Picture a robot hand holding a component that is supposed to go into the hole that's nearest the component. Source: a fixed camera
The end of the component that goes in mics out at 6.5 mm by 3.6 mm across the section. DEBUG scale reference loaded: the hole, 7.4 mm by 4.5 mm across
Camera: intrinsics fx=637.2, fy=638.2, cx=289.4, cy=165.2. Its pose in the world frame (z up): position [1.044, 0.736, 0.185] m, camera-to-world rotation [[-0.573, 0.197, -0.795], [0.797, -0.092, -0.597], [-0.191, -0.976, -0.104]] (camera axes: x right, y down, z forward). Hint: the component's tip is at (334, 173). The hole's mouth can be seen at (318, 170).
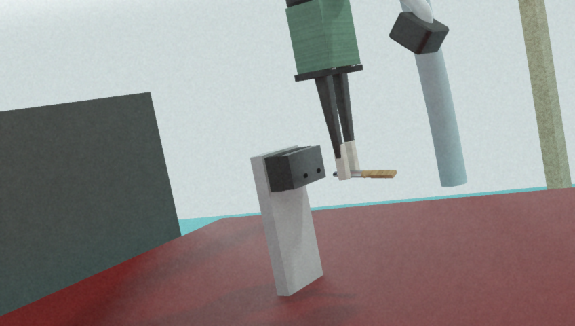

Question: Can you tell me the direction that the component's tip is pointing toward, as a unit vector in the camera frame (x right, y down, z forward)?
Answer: [-0.79, 0.01, 0.62]

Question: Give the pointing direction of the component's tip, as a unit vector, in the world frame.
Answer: [-0.04, -1.00, 0.08]

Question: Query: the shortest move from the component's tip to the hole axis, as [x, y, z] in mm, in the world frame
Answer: [-0.5, 0.0, 4.6]

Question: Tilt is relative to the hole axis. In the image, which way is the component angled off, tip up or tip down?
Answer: Tip up

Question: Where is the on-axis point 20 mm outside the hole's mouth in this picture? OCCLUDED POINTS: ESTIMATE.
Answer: (335, 168)

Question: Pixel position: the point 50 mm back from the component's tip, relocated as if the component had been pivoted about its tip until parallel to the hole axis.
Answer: (380, 169)

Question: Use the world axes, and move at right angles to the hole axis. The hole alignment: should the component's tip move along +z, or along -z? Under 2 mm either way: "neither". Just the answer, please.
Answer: +z

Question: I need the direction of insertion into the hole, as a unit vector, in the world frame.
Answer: [0.00, -1.00, 0.00]

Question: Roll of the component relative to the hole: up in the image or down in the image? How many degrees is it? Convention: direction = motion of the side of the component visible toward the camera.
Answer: Unclear from this view: probably between 20° up and 42° down. A closer look or another angle would help.

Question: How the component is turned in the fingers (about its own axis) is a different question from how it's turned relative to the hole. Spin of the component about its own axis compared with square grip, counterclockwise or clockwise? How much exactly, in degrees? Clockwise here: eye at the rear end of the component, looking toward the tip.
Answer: Can't tell exactly from this view: probably between 23° clockwise and 39° counterclockwise. I'd look again from closer, or from another side.

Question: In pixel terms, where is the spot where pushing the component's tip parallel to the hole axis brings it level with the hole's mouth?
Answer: (319, 175)
